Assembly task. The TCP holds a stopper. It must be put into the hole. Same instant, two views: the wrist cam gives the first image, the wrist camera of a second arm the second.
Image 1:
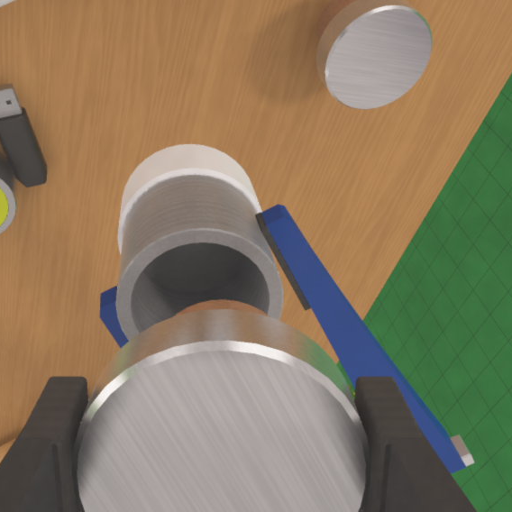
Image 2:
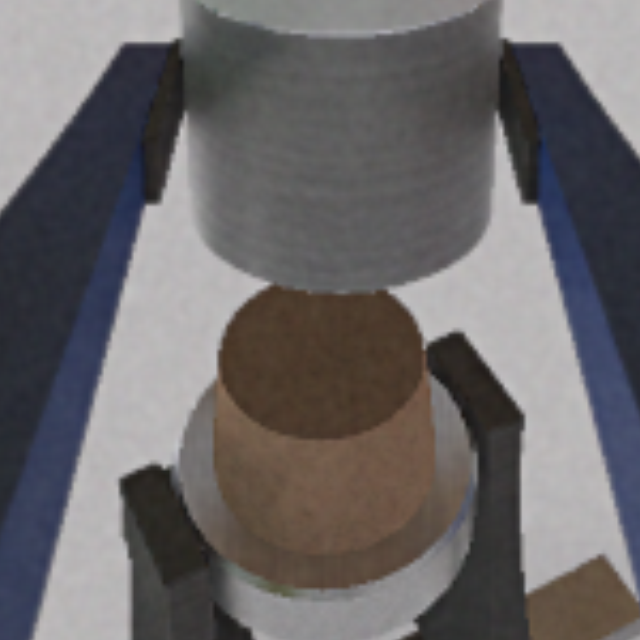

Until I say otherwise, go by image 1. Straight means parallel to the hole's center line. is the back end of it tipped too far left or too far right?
left

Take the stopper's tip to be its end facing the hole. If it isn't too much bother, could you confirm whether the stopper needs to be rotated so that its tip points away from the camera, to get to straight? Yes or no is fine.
No

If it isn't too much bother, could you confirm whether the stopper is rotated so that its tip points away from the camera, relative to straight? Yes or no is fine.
Yes

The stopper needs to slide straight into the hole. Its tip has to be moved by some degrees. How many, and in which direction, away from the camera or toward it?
9.4 degrees, toward the camera.

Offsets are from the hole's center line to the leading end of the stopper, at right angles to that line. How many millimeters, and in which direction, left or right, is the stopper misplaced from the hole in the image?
2.7 mm, right
